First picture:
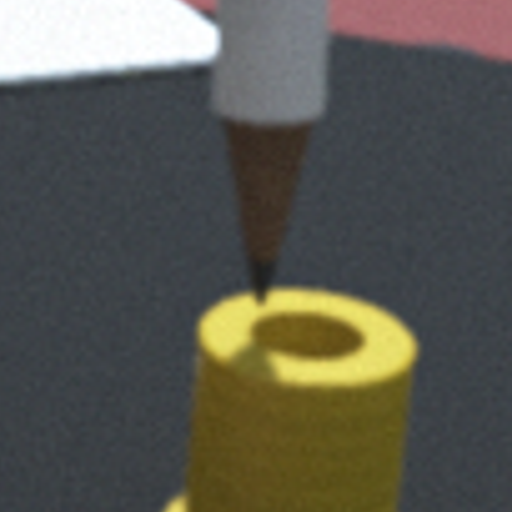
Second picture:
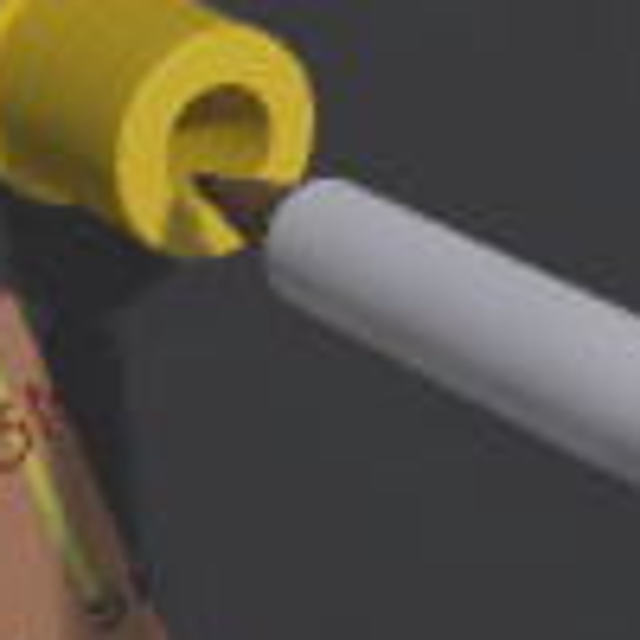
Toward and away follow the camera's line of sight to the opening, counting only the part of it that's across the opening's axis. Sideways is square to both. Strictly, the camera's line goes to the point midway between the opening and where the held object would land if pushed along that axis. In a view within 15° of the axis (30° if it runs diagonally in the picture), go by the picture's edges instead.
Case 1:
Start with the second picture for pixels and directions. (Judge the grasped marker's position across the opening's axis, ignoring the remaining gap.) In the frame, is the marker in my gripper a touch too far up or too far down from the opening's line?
down

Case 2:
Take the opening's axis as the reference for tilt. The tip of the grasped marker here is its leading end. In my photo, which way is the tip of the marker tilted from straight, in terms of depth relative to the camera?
Away from the camera

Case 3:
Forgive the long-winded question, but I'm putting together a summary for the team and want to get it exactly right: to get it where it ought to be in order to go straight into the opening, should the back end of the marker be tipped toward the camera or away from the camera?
Away

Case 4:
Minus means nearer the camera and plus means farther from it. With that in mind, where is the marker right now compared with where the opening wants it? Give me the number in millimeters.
-3.5 mm
